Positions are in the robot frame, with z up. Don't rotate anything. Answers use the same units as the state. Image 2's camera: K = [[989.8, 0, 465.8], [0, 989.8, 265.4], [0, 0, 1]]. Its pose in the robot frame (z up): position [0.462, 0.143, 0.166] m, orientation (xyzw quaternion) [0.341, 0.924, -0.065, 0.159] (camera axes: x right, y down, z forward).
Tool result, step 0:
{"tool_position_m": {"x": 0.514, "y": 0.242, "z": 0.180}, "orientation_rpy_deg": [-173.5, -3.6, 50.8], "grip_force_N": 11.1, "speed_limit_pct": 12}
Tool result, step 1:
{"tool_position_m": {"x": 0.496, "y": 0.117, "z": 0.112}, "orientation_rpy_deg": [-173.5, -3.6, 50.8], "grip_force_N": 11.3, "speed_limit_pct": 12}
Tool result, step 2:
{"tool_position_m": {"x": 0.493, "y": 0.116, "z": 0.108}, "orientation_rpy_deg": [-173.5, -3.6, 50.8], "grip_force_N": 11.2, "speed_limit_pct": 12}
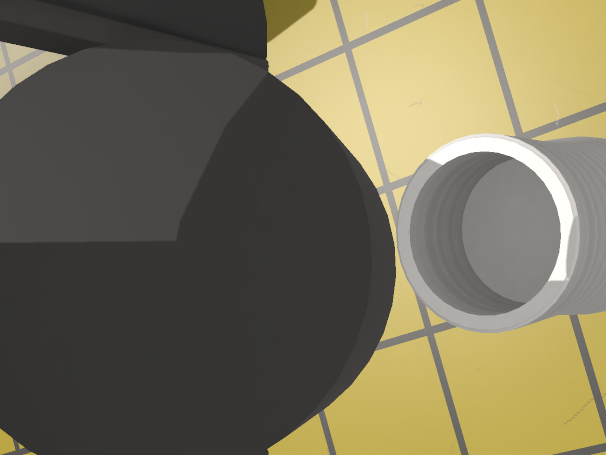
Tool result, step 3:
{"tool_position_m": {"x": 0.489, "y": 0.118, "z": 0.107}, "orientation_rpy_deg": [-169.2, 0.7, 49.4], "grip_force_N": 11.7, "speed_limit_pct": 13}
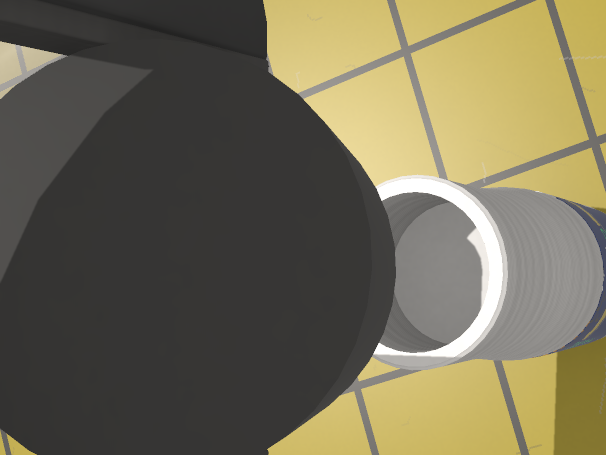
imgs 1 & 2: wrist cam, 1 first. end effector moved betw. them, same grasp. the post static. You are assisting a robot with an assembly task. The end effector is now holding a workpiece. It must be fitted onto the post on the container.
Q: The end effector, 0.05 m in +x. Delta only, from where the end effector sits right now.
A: {"x": 0.050, "y": 0.000, "z": 0.000}

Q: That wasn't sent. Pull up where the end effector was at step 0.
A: {"x": 0.514, "y": 0.242, "z": 0.180}

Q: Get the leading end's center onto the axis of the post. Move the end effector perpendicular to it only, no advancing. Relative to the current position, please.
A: {"x": 0.000, "y": 0.000, "z": 0.000}
